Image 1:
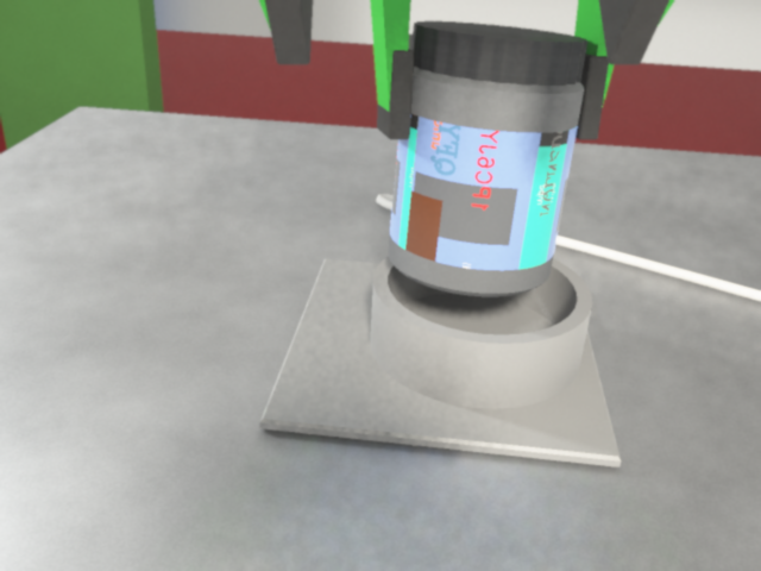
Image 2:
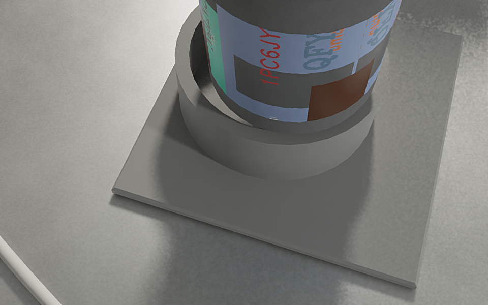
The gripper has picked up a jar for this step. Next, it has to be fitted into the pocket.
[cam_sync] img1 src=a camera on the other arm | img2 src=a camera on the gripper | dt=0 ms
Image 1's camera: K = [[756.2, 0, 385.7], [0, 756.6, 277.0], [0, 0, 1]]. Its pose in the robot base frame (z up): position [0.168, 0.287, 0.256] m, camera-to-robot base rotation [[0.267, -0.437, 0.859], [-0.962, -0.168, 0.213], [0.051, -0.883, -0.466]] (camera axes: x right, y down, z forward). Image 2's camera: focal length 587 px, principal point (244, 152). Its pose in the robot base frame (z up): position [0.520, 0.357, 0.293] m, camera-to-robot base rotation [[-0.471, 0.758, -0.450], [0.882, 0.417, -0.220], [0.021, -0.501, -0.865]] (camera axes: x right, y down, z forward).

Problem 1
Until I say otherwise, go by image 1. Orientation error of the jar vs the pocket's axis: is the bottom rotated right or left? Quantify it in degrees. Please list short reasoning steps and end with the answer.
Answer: Bottom at (467, 265)
50 mm back along its center line: (487, 120)
If it were straight, that would be at (483, 123)
The difference has a component of 3.2 px right
At about 3.17 px/mm, that's 3.2 / 3.17 = 1.0 mm
Its back end leans asin(1.0 / 50) = 1° that way, so its bottom points left
Answer: left, 1°
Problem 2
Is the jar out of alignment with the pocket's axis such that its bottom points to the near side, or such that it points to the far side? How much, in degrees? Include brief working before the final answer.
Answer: Bottom at (467, 265)
50 mm back along its center line: (487, 120)
If it were straight, that would be at (483, 123)
The difference has a component of 4.1 px to the far side
At about 0.87 px/mm, that's 4.1 / 0.87 = 4.7 mm
Its back end leans asin(4.7 / 50) = 5° that way, so its bottom points to the near side
Answer: near side, 5°
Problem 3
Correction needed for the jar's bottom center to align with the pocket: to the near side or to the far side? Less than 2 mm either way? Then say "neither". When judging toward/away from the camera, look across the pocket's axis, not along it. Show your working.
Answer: Image 1: bottom at (467, 265), pocket at (481, 284)
Image 2: bottom at (292, 62), pocket at (282, 53)
Let g be the gap along the axis, d the offset away from image 1's camera, and s the offset to the right in image 1
s ≈ -5.4 mm
In image 1 it looks 5.9 mm out along the axis: 0.89 g + 0.46 d + 0.01 s = 5.9
In image 2 it looks -2.7 mm out along the axis: 0.64 g - 0.74 d + 0.19 s = -2.7
Solving: g = 3.8 mm, d = 5.6 mm
Answer: near side
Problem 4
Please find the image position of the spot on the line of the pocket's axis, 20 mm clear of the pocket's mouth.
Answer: (488, 230)
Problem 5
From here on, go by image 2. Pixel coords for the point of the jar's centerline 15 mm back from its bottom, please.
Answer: (294, 35)
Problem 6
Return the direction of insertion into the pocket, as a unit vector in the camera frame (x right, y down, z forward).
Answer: [-0.02, 0.50, 0.87]
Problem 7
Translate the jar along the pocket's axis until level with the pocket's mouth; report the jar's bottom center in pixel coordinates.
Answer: (291, 69)
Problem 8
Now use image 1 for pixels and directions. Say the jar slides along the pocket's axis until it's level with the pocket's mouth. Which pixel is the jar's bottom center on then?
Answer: (466, 275)
